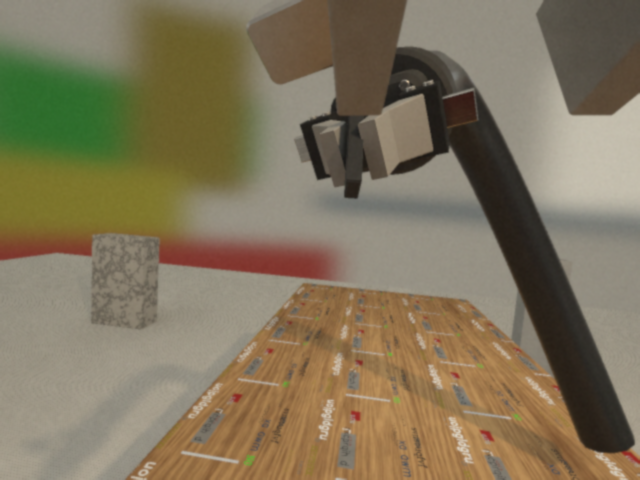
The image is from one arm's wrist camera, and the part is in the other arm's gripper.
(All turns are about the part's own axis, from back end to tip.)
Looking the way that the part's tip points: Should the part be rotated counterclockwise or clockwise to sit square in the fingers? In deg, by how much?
Clockwise, 27°
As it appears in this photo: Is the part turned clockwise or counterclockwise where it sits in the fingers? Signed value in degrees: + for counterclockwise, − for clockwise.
-27
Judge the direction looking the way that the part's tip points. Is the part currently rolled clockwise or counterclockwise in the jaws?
Counterclockwise
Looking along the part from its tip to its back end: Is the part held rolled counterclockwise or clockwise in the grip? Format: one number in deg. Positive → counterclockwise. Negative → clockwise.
-27
